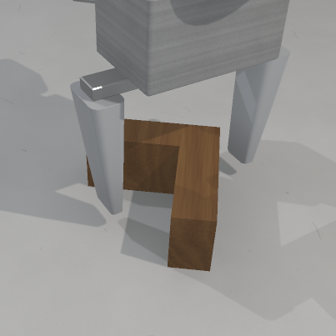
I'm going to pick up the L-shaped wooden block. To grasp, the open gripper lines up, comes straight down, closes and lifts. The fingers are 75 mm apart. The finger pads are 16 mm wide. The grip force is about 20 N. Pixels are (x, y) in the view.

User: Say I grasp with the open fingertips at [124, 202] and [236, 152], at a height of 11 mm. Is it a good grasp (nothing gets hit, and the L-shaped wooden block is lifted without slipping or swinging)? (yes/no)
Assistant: yes
